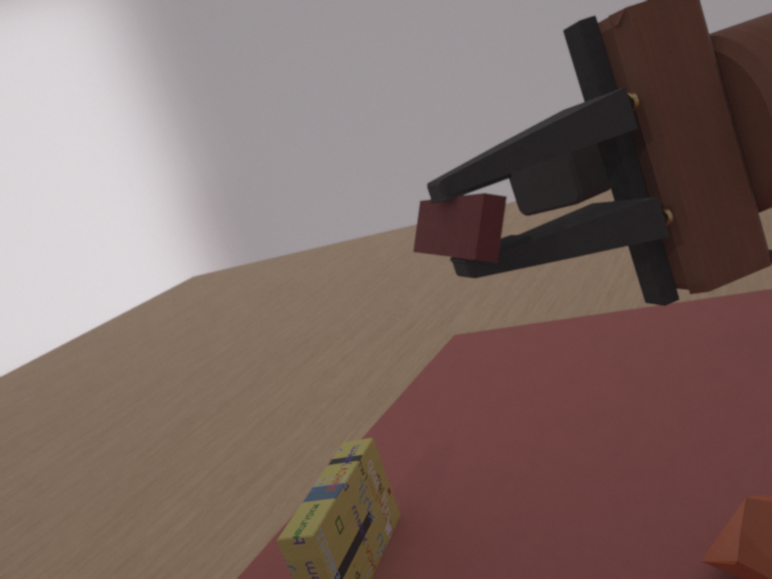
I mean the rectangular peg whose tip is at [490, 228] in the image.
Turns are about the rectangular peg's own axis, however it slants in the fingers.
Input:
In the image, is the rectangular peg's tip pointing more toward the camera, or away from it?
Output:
toward

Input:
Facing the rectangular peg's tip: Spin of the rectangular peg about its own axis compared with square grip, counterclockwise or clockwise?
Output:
clockwise
